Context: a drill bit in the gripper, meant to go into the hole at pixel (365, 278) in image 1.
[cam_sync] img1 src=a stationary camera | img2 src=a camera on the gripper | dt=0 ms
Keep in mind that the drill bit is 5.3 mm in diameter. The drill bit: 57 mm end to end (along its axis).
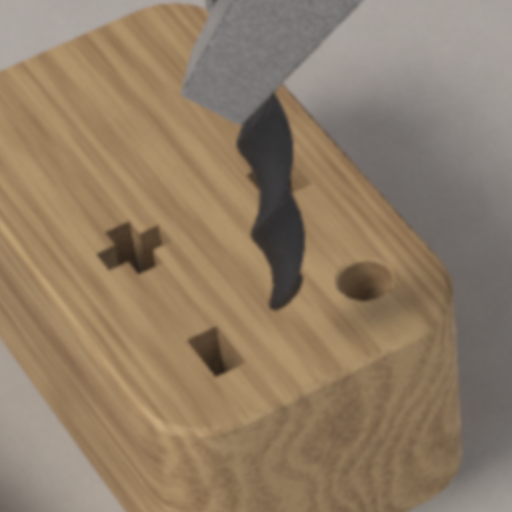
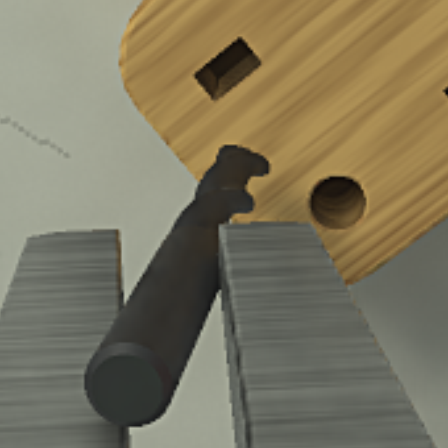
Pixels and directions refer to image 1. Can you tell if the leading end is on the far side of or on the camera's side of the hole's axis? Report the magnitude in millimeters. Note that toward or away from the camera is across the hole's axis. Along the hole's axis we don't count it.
Camera's side, 7.8 mm
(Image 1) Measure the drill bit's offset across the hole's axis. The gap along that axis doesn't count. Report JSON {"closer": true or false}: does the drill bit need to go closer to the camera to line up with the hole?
{"closer": false}
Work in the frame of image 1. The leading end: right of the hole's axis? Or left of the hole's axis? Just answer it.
Left
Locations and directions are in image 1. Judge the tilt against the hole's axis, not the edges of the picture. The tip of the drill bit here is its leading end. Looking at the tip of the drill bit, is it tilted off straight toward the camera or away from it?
Away
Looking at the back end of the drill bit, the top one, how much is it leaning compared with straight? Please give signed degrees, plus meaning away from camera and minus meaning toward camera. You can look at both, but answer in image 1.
-6.5°
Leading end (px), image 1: (285, 291)
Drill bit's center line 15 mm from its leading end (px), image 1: (272, 195)
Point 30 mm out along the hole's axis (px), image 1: (344, 57)
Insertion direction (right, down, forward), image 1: [0.06, 0.60, 0.80]
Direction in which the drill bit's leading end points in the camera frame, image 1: [0.05, 0.51, 0.86]
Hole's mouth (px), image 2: (338, 203)
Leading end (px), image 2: (244, 160)
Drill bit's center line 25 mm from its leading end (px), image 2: (207, 233)
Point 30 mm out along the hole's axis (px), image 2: (359, 293)
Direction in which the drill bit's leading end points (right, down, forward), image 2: [0.20, -0.27, 0.94]
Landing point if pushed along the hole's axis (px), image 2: (245, 144)
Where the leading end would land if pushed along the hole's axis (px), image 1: (292, 343)
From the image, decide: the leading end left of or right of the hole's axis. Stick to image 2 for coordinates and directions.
Left
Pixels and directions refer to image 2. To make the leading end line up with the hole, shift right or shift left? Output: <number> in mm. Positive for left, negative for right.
-9.5
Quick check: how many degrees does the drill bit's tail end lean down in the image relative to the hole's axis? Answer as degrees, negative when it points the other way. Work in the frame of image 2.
1.1
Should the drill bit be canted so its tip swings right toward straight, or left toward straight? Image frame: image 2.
Left
